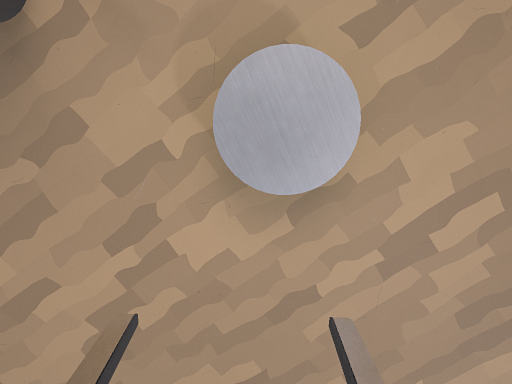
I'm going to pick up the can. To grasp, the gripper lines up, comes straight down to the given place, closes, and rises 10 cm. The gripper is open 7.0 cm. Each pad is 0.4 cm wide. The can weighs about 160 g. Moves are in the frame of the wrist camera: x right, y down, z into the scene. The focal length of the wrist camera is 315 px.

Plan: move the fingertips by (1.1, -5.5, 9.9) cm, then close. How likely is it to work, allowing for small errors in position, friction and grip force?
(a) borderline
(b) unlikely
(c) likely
b
